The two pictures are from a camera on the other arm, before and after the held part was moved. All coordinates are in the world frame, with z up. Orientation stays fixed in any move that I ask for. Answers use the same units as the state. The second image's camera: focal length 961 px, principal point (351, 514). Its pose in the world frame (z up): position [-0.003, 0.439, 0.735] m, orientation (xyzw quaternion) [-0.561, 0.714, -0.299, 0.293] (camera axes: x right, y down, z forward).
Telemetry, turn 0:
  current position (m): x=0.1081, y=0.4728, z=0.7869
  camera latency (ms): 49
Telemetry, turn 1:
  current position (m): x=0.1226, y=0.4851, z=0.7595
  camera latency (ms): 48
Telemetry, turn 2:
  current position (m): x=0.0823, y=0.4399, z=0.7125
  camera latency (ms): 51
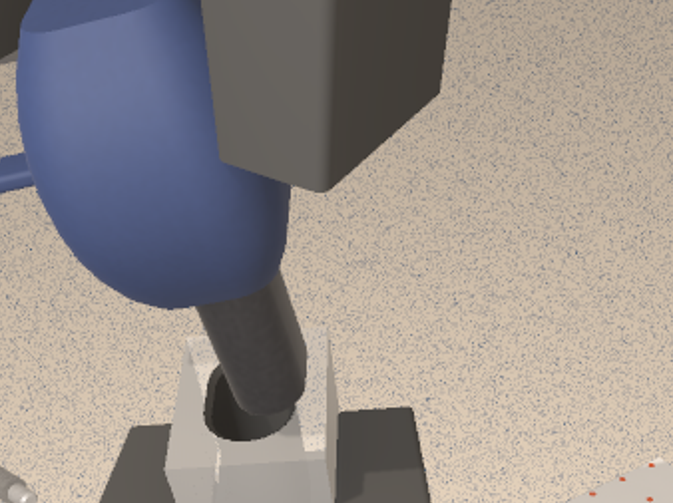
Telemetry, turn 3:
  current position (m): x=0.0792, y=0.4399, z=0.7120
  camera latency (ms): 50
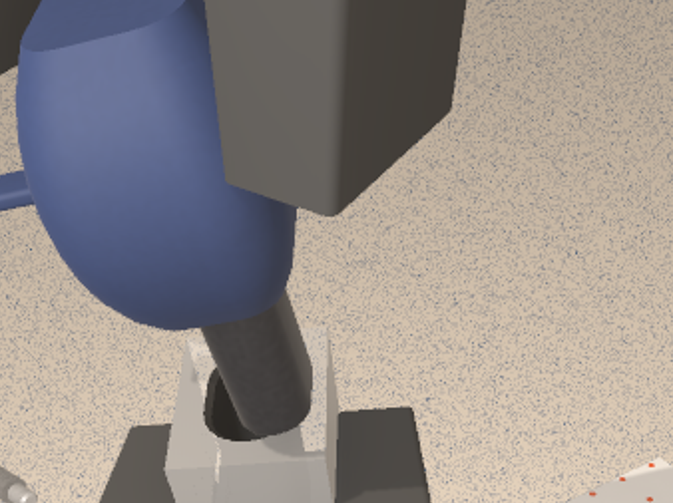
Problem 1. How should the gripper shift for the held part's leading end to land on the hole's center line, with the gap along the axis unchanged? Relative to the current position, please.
x=0.0033, y=0.0028, z=0.0004

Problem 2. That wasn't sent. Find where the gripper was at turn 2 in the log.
x=0.0823, y=0.4399, z=0.7125
